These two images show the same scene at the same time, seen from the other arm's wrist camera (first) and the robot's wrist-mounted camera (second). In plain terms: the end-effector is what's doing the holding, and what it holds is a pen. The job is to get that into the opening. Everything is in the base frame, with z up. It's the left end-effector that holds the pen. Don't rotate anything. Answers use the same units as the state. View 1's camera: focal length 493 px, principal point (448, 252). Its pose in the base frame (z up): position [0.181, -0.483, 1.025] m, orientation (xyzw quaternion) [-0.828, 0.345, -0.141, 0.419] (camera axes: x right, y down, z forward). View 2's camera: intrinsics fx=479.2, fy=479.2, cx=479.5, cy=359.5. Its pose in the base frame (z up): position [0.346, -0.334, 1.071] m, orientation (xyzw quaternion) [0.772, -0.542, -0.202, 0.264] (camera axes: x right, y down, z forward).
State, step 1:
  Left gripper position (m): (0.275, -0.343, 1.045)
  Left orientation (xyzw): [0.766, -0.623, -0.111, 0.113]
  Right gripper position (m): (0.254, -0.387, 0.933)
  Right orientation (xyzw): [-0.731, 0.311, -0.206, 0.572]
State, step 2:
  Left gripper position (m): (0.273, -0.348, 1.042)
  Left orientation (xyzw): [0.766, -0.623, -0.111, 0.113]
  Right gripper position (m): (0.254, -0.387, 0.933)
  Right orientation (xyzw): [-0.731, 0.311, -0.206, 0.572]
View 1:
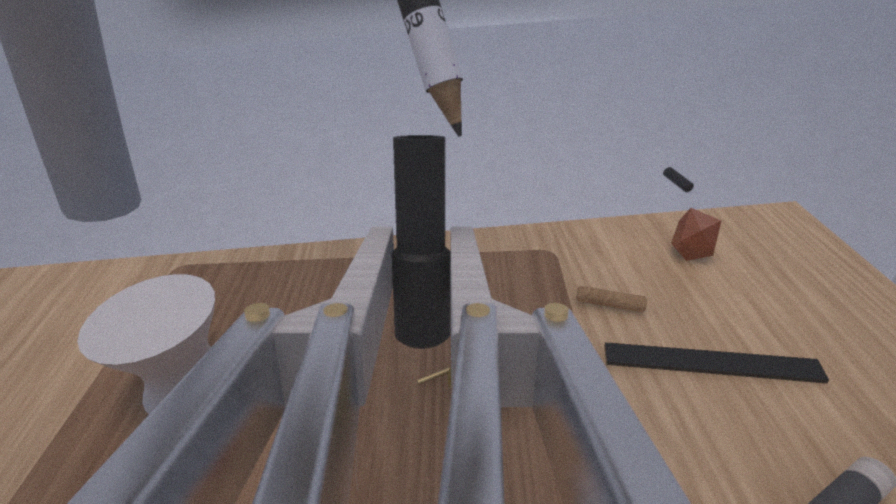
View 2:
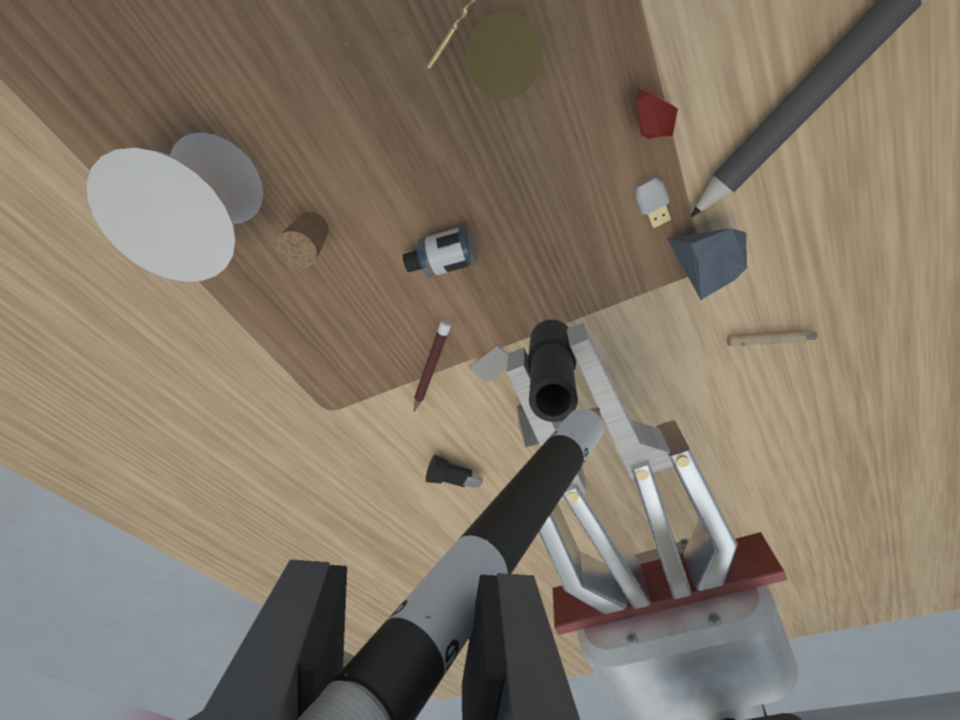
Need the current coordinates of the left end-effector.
(0.273, -0.348, 1.042)
